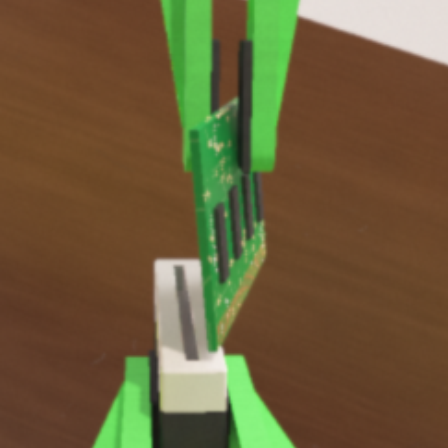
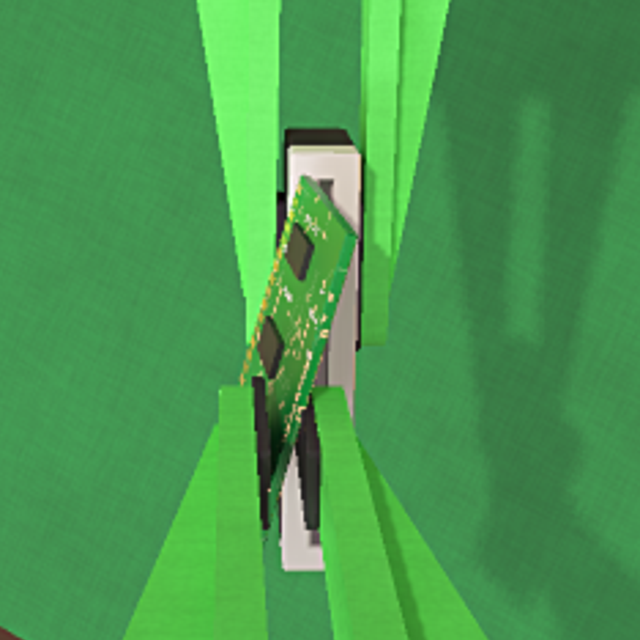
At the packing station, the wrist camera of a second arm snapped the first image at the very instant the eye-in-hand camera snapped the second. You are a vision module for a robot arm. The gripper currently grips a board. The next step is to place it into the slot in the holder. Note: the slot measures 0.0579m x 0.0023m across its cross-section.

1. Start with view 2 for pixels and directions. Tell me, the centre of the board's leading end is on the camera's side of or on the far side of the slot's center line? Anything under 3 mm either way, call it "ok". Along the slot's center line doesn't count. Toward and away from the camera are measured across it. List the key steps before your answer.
View 2: leading end at (251, 355), slot at (321, 367)
View 1: leading end at (241, 297), slot at (184, 305)
Let g be the gap along the axis, d the offset away from view 2's camera, and s the offset to the right in view 2
s ≈ -10.2 mm
In view 2 it looks -4.0 mm out along the axis: 0.33 g + 0.94 d + 0.07 s = -4.0
In view 1 it looks 1.6 mm out along the axis: 0.95 g + 0.3 d - 0.06 s = 1.6
Solving: g = 2.4 mm, d = -4.3 mm
Final answer: Camera's side

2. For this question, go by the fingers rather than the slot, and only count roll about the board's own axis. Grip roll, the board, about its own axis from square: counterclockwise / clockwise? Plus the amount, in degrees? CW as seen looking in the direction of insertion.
Clockwise, 15 deg

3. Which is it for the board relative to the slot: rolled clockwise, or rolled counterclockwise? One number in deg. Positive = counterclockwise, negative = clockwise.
-15

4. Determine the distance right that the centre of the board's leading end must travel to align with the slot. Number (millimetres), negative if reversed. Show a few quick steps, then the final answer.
Leading end at (251, 355), slot at (321, 367)
Gap along the axis ≈ 2.4 mm
Pushed straight in, it lands at (251, 349)
Its miss has a component of 66.9 px left
Scale that way ≈ 6.53 px/mm
Offset = 66.9 / 6.53 = 10.2 mm
Final answer: +10.2

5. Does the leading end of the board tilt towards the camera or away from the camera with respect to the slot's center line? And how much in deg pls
Towards, 1 deg
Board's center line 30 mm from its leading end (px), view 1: (228, 142)
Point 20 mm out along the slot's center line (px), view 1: (185, 204)
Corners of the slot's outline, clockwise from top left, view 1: (173, 265), (183, 265), (199, 359), (185, 360)
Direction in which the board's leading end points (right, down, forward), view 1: [0.09, 0.98, 0.17]
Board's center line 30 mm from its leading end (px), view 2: (279, 430)
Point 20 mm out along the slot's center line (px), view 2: (331, 414)
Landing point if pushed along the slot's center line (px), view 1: (241, 309)

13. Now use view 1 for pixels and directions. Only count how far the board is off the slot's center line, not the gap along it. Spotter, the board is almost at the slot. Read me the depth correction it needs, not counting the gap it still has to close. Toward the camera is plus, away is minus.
-1.8 mm

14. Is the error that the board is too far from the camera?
No
